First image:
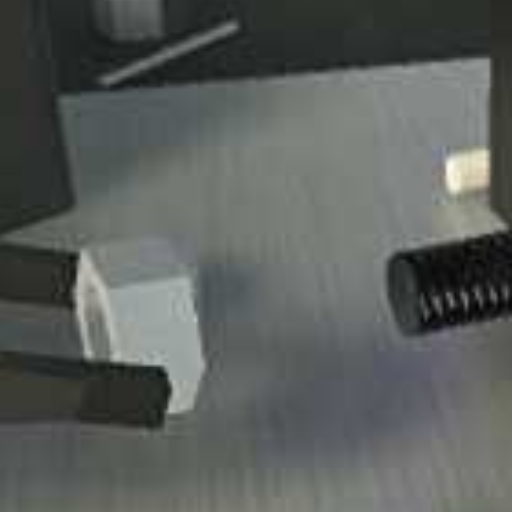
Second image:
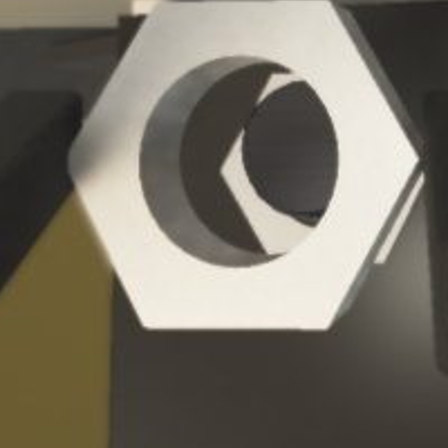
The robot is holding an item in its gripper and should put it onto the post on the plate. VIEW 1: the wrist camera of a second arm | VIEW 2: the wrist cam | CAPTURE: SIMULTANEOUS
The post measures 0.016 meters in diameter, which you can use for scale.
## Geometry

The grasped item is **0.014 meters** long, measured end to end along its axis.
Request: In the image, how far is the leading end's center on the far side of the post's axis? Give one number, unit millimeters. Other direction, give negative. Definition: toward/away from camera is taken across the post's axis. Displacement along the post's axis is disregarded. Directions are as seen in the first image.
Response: -1.9
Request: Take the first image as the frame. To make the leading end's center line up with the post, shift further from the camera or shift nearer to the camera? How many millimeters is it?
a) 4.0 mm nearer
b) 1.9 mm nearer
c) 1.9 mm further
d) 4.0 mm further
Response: c
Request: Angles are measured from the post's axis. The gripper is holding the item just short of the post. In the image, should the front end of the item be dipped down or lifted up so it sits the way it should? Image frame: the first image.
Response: up
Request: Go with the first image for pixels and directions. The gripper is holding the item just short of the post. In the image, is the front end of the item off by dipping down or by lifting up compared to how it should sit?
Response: down
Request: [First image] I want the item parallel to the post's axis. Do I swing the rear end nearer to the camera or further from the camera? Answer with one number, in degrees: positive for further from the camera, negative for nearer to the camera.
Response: 7
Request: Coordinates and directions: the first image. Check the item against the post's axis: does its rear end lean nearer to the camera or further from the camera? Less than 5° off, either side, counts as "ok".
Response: Nearer
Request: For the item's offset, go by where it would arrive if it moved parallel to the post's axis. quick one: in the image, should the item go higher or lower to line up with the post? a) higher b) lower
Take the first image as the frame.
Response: b
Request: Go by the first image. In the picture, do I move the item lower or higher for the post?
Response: Move it lower in the picture.
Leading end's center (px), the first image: (177, 322)
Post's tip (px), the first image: (400, 296)
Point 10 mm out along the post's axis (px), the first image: (346, 307)
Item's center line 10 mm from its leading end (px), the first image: (119, 332)
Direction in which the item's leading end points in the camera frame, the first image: [0.92, -0.19, 0.35]
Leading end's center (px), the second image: (269, 156)
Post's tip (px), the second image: (305, 146)
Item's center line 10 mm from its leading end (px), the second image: (247, 159)
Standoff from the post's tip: 39.8 mm
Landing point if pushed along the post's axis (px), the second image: (306, 181)
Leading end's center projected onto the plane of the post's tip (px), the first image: (399, 276)
